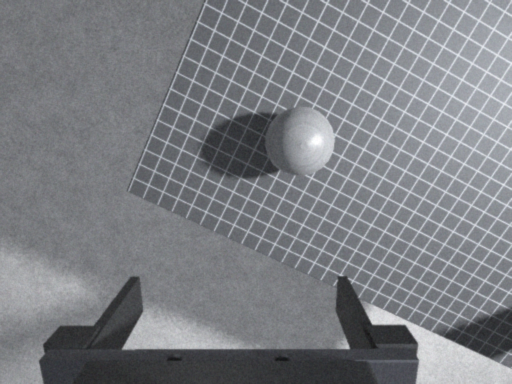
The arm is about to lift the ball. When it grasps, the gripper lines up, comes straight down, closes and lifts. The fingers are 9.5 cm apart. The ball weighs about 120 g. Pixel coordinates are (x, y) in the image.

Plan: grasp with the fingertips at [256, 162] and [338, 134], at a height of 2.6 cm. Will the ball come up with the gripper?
Yes

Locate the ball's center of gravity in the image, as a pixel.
[299, 141]
